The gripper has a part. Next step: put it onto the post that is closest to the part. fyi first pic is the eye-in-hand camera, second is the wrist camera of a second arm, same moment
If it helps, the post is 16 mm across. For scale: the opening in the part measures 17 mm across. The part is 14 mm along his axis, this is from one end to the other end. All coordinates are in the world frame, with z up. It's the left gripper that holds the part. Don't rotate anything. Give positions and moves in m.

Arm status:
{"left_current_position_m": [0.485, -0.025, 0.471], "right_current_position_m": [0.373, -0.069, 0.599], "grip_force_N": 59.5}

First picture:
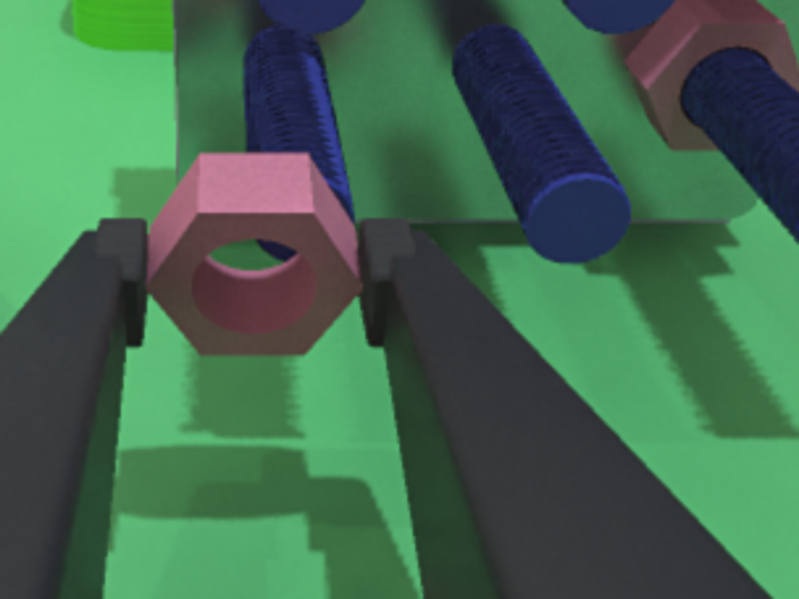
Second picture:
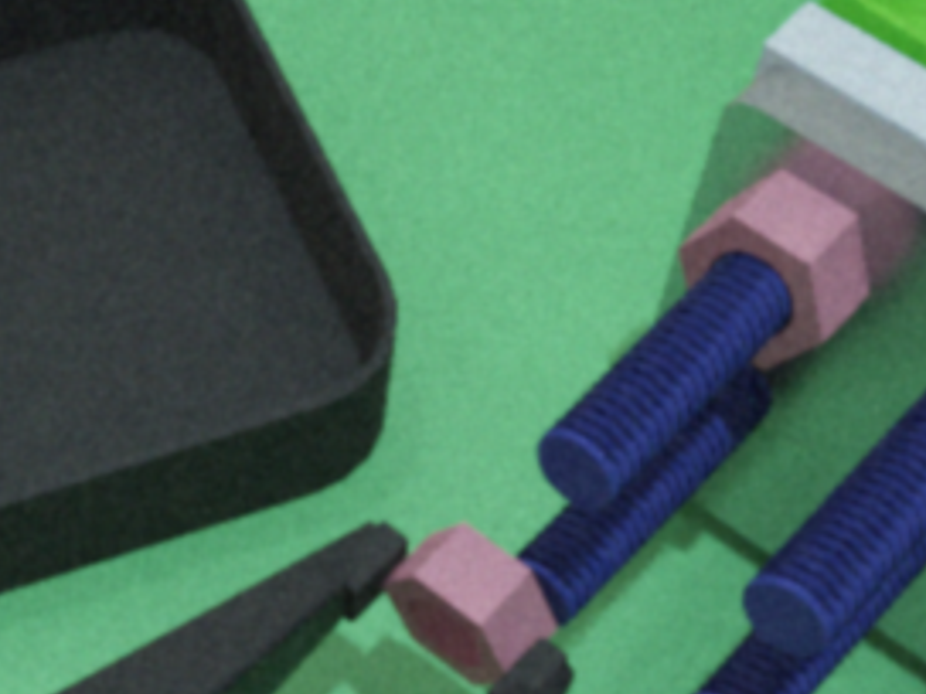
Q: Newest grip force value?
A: 59.5 N
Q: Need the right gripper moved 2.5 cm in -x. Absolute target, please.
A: [0.348, -0.069, 0.599]
